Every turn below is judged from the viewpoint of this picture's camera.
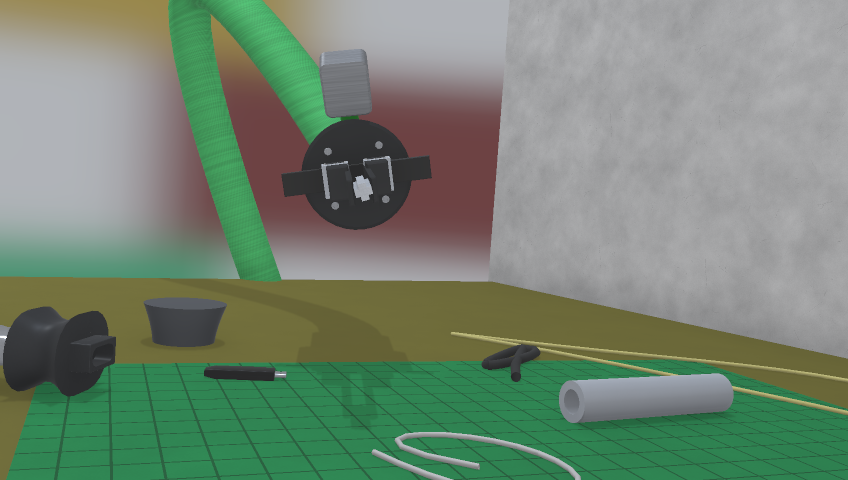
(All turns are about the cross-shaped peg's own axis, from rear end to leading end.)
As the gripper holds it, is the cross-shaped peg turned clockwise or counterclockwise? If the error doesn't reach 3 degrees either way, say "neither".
Counterclockwise
